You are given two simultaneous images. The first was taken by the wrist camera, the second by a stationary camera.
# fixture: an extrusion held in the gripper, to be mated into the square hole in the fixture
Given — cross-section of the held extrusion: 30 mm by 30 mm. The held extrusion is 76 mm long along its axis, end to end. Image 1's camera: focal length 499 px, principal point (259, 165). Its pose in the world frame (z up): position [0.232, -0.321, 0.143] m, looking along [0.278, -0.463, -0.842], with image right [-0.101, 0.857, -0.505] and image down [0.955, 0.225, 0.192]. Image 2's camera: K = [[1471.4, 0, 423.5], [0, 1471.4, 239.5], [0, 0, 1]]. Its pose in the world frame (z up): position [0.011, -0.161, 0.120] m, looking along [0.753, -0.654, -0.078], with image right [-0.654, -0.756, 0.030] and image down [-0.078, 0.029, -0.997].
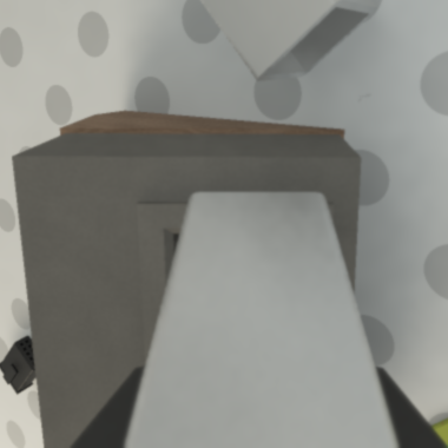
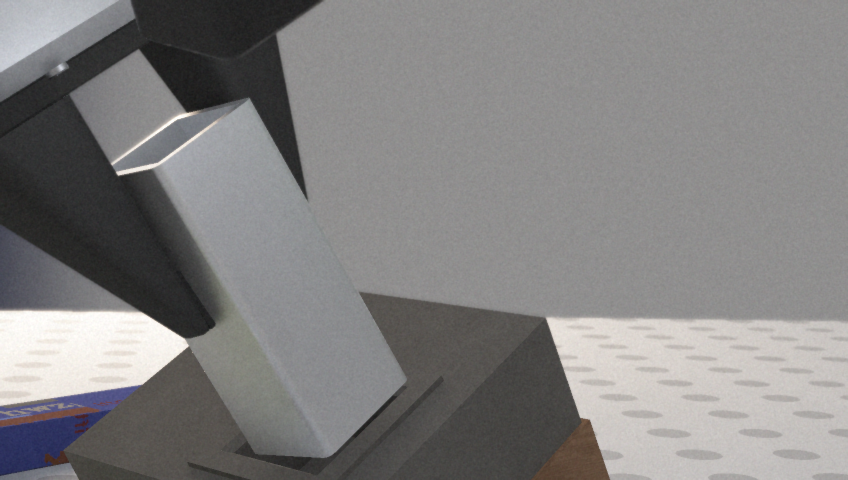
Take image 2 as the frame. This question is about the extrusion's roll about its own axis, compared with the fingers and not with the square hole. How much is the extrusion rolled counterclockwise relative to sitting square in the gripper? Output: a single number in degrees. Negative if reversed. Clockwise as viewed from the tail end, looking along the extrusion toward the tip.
0
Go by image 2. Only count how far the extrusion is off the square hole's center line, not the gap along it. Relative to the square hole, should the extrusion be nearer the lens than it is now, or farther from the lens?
Farther
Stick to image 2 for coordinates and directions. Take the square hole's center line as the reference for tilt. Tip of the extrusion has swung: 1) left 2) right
2
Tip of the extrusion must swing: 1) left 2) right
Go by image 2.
1
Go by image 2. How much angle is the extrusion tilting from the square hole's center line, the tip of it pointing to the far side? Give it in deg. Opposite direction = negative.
-8
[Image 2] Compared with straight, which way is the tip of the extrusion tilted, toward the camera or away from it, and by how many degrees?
Toward the camera, 8°
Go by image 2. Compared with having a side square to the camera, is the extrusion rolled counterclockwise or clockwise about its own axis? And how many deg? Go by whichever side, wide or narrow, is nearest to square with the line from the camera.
32° counterclockwise
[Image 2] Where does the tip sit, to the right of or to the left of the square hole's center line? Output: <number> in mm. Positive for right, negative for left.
4.0
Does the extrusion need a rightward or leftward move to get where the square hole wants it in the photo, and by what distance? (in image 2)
Leftward, 4.0 mm
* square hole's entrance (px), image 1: (235, 294)
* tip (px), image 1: (257, 251)
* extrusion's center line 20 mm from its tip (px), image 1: (258, 309)
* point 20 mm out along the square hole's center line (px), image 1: (231, 339)
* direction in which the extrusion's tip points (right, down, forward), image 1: [-0.01, -0.39, 0.92]
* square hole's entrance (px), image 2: (313, 418)
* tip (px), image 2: (330, 415)
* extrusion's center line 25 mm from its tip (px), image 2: (279, 329)
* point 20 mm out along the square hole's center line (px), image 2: (284, 353)
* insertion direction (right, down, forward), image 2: [0.32, 0.84, 0.44]
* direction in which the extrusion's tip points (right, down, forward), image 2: [0.45, 0.84, 0.32]
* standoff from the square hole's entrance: 8.0 mm
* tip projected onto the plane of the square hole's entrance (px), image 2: (341, 442)
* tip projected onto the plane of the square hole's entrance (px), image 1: (257, 238)
